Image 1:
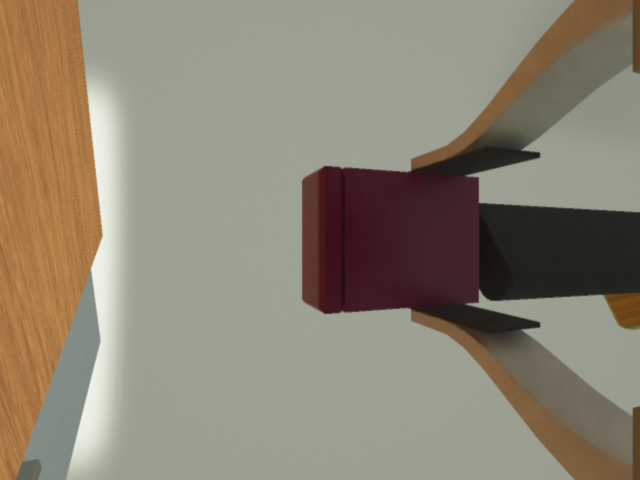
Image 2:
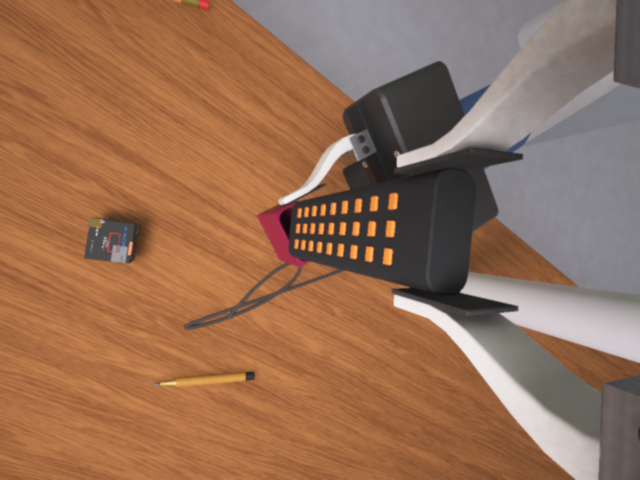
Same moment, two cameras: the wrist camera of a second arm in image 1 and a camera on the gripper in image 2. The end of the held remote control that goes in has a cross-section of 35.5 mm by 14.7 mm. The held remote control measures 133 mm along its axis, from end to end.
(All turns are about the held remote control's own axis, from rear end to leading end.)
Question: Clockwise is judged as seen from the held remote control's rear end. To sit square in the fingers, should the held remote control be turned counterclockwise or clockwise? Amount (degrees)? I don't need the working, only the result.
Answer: Counterclockwise, 5 degrees

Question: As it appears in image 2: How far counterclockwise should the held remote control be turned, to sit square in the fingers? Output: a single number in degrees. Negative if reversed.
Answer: 5
